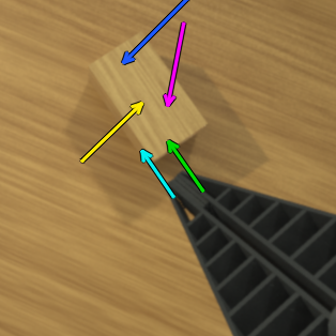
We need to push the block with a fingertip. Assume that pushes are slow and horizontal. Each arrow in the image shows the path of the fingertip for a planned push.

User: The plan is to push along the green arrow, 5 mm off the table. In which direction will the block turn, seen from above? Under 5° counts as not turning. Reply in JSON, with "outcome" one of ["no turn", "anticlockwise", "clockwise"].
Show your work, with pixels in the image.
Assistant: The push goes from [202, 190] to [168, 142].
In the image, it goes mostly up.
The center of mass is at [144, 100]. Projected to the push's height, it's at [143, 104].
The push's line passes through the center of mass.
Pushing up, through the center of mass, slides it with almost no turn.
Answer: {"outcome": "no turn"}
